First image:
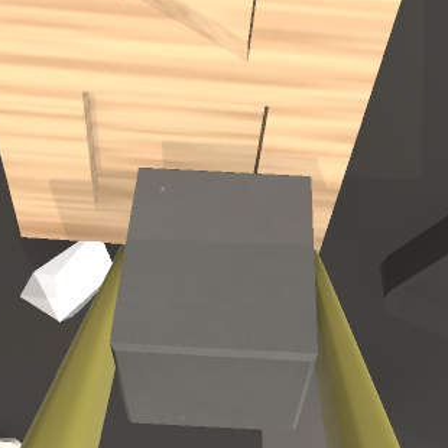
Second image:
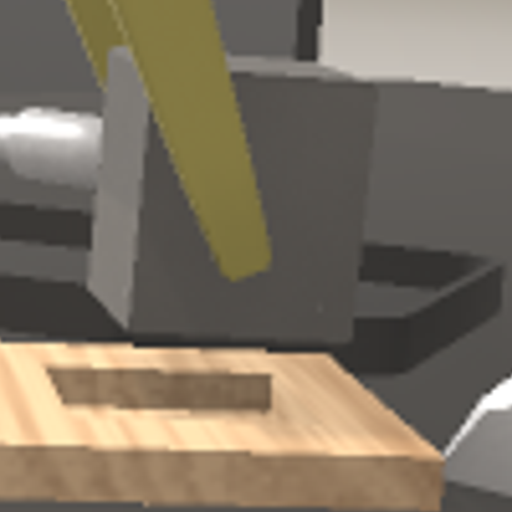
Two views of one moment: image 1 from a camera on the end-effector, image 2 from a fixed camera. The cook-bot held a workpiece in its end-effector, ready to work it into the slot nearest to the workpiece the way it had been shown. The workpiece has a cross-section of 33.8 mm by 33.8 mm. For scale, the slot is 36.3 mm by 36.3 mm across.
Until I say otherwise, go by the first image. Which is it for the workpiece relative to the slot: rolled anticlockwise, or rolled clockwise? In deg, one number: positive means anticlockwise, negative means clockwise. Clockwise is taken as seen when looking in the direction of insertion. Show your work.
Across its leading end, its midline runs from (149, 216) to (297, 224)
Matched to the slot, that would run from (149, 214) to (296, 226)
So it's rolled about 3° anticlockwise
Answer: 3

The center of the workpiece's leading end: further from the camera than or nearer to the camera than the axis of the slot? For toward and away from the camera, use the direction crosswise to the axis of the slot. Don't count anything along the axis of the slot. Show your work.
The first image: leading end at (223, 220), slot at (174, 163)
The second image: leading end at (214, 320), slot at (176, 393)
Let g be the gap along the axis, d the offset away from the first image's camera, and s the offset to the right in the first image
s ≈ 11.4 mm
In the first image it looks 11.2 mm out along the axis: 0.73 g + 0.68 d - 0.04 s = 11.2
In the second image it looks 4.9 mm across the axis (right is positive): 0.98 d - 0.18 s = 4.9
Solving: g = 9.4 mm, d = 7.1 mm
Answer: further

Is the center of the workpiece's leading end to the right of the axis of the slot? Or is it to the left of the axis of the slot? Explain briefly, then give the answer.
Leading end at (223, 220), slot at (174, 163)
Gap along the axis ≈ 9.3 mm
Pushed straight in, it lands at (224, 188)
Its miss has a component of 51.9 px to the right
Scale that way ≈ 4.55 px/mm
Offset = 51.9 / 4.55 = 11.4 mm
Answer: right
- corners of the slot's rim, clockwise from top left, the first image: (82, 91), (268, 106), (248, 221), (94, 210)
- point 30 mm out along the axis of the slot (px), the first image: (162, 279)
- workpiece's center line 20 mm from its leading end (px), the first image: (218, 301)
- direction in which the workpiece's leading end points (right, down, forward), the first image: [0.04, -0.79, 0.61]
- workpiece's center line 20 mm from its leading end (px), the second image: (226, 191)
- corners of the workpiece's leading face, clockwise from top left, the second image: (93, 295), (287, 306), (342, 347), (132, 336)
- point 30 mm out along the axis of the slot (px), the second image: (190, 193)
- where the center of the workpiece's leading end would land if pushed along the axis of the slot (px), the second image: (209, 380)
